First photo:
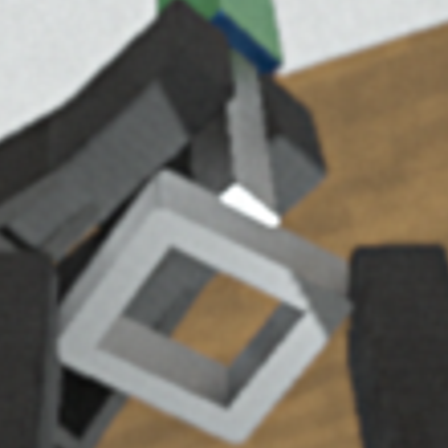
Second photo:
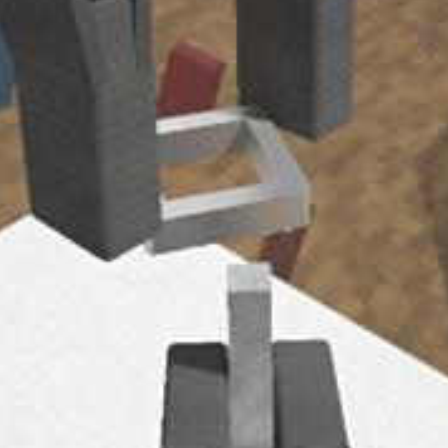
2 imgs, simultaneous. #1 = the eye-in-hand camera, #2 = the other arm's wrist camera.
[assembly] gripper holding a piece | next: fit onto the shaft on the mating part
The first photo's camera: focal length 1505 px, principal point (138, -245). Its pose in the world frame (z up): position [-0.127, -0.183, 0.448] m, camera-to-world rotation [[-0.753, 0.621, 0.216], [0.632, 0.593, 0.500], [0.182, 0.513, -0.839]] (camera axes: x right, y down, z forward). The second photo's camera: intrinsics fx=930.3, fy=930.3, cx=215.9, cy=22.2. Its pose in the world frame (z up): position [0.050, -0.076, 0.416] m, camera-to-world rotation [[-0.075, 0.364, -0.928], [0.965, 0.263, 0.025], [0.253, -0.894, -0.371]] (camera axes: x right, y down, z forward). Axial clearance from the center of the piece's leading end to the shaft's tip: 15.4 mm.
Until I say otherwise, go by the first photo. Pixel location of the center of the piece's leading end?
(201, 287)
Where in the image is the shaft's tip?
(236, 221)
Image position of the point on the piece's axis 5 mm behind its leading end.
(200, 323)
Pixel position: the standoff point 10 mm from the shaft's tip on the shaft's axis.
(241, 278)
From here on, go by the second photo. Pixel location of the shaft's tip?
(248, 276)
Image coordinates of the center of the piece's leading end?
(208, 191)
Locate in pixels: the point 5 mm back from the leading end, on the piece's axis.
(207, 162)
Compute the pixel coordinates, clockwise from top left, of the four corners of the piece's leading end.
(116, 160), (260, 135), (312, 226), (146, 259)
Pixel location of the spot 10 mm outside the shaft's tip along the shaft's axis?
(247, 219)
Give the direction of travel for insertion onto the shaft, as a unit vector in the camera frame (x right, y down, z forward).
[0.02, 0.93, 0.36]
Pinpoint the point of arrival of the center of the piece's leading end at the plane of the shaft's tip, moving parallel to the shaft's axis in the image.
(211, 281)
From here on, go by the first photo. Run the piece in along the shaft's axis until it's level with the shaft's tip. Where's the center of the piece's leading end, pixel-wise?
(196, 198)
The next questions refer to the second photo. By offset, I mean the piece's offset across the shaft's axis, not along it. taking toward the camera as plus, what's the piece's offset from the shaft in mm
+1 mm
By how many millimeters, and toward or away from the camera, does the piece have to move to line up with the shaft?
1 mm away from the camera.
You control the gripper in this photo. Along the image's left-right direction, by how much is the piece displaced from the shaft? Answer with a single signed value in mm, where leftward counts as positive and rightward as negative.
+5 mm
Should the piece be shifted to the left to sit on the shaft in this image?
No
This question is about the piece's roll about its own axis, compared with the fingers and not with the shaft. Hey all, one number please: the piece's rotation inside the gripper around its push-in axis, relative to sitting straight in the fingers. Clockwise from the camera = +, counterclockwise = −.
31°
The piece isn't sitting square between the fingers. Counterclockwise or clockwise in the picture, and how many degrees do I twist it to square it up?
Counterclockwise, 31°
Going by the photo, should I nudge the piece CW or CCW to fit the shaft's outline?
Nudge it 15° CW.
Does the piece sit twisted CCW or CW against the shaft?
It sits twisted 15° CCW.
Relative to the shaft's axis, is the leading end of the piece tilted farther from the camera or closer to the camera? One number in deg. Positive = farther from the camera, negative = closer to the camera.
6
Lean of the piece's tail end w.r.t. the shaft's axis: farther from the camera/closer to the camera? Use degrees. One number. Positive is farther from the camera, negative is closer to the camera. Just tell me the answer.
-6
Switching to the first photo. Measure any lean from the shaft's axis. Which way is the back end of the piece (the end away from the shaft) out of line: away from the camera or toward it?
Away from the camera
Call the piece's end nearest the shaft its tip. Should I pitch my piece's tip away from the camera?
Yes.
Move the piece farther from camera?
Yes
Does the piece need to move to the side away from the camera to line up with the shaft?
Yes
